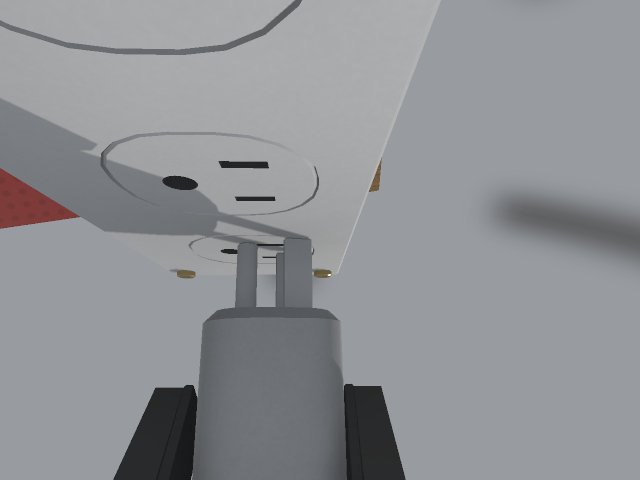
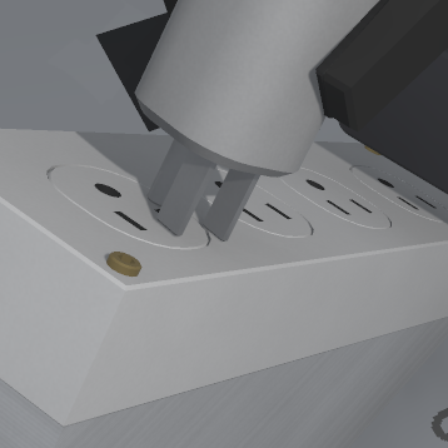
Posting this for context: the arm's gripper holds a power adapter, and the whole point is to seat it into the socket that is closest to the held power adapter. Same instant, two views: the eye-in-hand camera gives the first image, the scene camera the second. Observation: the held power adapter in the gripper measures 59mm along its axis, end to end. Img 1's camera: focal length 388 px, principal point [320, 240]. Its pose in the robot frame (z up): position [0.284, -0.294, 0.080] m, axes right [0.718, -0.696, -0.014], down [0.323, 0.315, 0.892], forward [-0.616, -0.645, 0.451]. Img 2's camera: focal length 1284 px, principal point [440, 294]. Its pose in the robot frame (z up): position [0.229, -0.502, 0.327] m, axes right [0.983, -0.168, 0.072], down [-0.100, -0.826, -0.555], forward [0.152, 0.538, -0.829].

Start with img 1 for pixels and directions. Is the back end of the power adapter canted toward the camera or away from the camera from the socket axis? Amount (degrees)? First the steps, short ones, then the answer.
If it were straight, the power adapter would be seen about 74° from end-on
It's seen about 73° from end-on
Its back end leans 74 - 73 = 1° toward the camera, so its tip points away from the camera
So: toward, 1 degree

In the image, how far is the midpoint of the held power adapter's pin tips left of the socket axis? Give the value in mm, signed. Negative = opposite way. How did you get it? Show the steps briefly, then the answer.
Tip at [272, 245], socket at [253, 251]
Gap along the axis ≈ 0.4 mm
Pushed straight in, it lands at [272, 243]
Its miss has a component of 18.5 px right
Scale that way ≈ 3.97 px/mm
Offset = 18.5 / 3.97 = 4.7 mm
So: -4.7

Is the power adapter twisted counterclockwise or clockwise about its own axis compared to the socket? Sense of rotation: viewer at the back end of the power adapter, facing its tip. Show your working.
Across its tip, its midline runs from [238, 243] to [304, 246]
Matched to the socket, that would run from [238, 245] to [305, 244]
So it's rolled about 12° clockwise
So: clockwise

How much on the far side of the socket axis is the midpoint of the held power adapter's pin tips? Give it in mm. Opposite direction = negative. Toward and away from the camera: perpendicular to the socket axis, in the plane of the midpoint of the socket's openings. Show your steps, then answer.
Img 1: tip at [272, 245], socket at [253, 251]
Img 2: tip at [175, 217], socket at [130, 205]
Let g be the gap along the axis, d the offset away from img 1's camera, and s the offset to the right in img 1
s ≈ 4.7 mm
In img 1 it looks -1.7 mm out along the axis: 0.97 g + 0.25 d - 0.01 s = -1.7
In img 2 it looks 8.6 mm across the axis (right is positive): -0.62 d + 0.79 s = 8.6
Solving: g = 0.3 mm, d = -7.9 mm
So: -7.9
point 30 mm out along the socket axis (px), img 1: [248, 371]
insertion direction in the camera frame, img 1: [-0.01, -0.96, 0.28]
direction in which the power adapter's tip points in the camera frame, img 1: [-0.02, -0.95, 0.31]
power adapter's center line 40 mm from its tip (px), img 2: [266, 33]
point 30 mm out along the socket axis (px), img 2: [194, 64]
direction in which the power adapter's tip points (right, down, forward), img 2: [-0.48, 0.84, 0.25]
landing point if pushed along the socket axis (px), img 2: [174, 219]

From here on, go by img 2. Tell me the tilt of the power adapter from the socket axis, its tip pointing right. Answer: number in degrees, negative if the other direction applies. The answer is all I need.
-1

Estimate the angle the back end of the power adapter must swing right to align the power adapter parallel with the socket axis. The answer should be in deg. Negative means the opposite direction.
-1
